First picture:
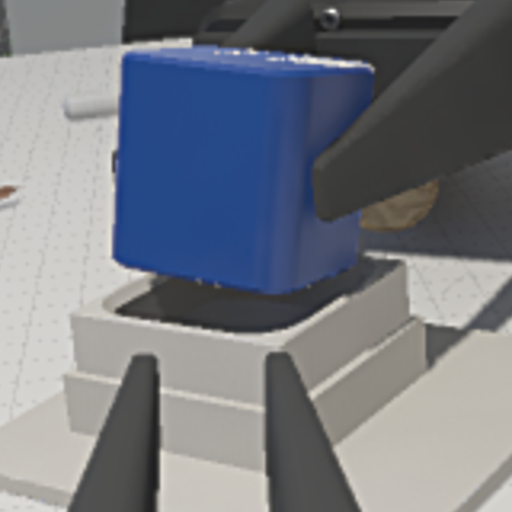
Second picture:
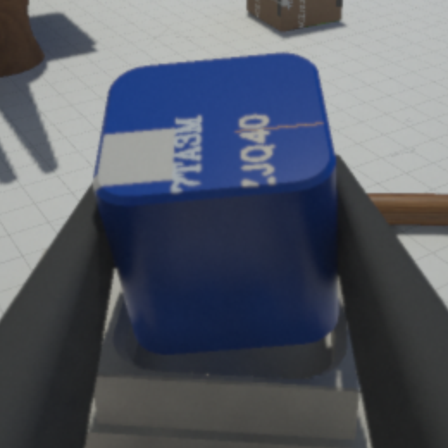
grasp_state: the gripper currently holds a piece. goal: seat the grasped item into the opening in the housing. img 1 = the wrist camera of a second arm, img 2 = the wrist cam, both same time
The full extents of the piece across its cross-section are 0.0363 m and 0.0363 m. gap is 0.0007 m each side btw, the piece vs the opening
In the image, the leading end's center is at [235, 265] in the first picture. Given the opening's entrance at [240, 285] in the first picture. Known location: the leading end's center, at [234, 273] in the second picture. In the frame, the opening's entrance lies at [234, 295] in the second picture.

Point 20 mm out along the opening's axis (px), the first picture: [230, 179]
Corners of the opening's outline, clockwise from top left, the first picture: [96, 307], [214, 244], [380, 263], [272, 334]
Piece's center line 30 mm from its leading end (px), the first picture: [247, 98]
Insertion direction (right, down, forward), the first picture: [0.09, 0.92, 0.37]
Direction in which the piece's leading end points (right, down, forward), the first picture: [-0.07, 0.96, 0.27]
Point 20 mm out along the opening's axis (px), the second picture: [233, 206]
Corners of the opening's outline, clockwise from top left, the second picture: [154, 234], [331, 241], [337, 373], [116, 360]
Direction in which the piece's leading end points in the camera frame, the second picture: [0.10, 0.77, 0.63]
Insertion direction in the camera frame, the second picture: [0.01, 0.87, 0.49]
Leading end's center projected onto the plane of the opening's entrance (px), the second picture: [234, 291]
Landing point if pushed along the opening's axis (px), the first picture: [237, 287]
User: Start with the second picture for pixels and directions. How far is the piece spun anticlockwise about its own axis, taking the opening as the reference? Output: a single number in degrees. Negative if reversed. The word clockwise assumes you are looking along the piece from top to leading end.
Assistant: 6
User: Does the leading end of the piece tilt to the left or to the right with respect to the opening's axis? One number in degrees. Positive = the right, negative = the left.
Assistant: 5
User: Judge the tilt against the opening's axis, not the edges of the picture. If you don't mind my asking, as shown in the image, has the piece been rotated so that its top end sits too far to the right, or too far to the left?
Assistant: Its top end sits 5° too far to the left.
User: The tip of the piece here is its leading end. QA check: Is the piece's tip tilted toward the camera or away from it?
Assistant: The tip is tilted 10° away from the camera.
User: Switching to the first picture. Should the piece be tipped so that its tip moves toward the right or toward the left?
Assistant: Its tip should move toward the right.
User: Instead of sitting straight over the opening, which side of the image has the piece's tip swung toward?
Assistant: Left
